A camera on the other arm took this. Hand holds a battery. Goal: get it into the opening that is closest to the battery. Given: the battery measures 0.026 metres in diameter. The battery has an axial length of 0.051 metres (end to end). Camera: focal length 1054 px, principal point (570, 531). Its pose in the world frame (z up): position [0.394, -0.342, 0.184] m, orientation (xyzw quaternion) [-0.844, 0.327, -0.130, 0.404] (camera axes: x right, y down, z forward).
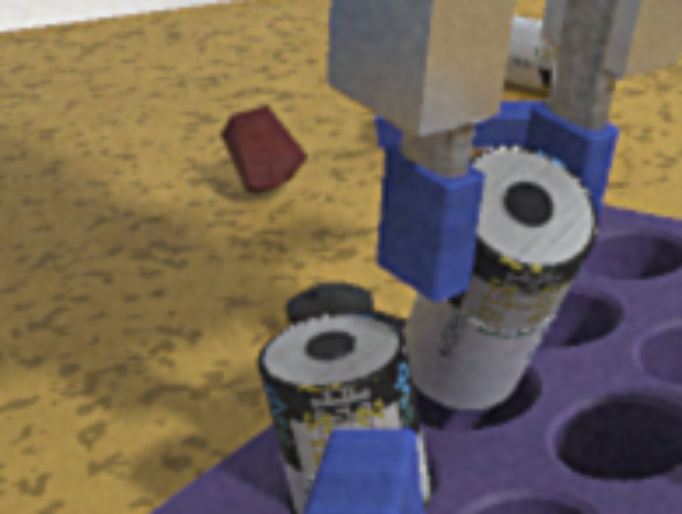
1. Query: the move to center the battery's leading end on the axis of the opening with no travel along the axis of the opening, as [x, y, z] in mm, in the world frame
[0.4, -1.3, 0.0]
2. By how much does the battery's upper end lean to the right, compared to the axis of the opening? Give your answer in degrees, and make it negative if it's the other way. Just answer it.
17
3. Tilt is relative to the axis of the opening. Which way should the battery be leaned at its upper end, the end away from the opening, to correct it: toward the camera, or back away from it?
Back away from it
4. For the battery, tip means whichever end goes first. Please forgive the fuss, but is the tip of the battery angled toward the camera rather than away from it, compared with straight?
No
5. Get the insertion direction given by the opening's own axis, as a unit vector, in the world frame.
[0.00, 0.00, -1.00]
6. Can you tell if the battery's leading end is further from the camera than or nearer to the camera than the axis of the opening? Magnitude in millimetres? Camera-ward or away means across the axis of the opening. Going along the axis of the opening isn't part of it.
Further, 0.8 mm
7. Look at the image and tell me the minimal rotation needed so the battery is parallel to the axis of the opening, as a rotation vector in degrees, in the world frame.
[-34, 1, 0]
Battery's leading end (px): (461, 356)
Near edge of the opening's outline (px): (475, 426)
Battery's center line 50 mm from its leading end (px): (528, 206)
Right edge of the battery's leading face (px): (519, 358)
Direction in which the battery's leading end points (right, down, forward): [-0.32, 0.37, 0.87]
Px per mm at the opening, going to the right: 4.6
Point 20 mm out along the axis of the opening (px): (460, 306)
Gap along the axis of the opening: 8.1 mm
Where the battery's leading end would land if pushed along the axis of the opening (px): (465, 388)
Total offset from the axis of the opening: 1.3 mm
